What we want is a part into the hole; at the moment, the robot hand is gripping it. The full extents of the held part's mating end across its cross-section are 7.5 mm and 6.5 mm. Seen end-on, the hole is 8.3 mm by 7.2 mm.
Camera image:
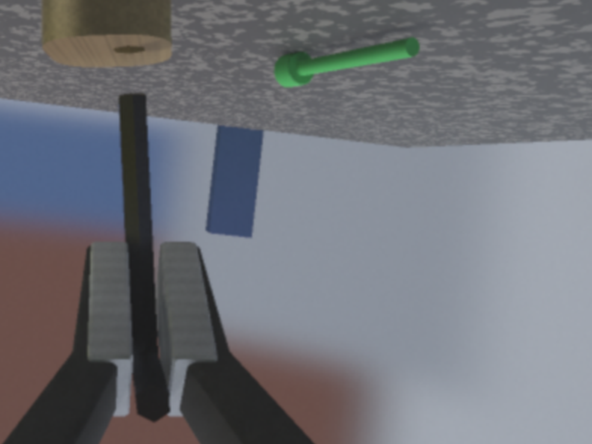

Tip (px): (131, 94)
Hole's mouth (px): (129, 49)
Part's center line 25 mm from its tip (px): (136, 199)
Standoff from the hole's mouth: 10.0 mm
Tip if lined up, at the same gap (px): (129, 92)
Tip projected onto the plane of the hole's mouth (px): (131, 53)
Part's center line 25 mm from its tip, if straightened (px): (133, 199)
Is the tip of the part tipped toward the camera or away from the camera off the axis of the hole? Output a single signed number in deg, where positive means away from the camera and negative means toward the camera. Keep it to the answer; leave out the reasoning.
-0.6
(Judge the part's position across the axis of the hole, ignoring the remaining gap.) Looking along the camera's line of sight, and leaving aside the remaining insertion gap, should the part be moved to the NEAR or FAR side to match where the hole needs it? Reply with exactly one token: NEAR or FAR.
NEAR
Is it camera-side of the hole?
No.
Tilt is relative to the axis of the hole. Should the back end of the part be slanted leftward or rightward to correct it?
It should be slanted leftward.
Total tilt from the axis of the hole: 2.0°
